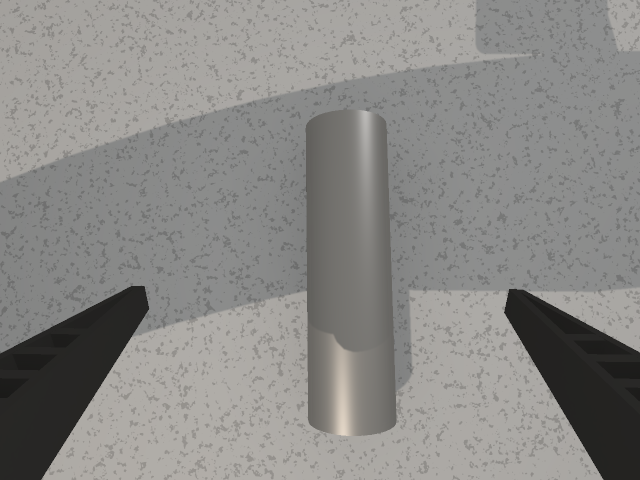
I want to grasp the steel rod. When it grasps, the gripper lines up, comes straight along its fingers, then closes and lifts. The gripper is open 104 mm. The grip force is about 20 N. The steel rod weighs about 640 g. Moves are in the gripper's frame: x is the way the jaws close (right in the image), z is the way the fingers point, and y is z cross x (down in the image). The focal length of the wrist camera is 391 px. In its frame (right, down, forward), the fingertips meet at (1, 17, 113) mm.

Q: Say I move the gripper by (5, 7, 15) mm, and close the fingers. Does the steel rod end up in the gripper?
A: No.

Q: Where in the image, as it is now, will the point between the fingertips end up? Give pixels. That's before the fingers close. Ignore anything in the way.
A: (339, 293)

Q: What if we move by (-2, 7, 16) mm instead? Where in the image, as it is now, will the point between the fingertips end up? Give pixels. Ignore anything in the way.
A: (319, 290)

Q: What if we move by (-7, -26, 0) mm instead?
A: (298, 212)

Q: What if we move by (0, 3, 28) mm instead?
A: (326, 263)

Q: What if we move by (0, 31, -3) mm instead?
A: (324, 389)

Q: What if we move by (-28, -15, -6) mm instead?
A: (216, 259)

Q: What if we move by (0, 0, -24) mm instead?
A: (323, 354)
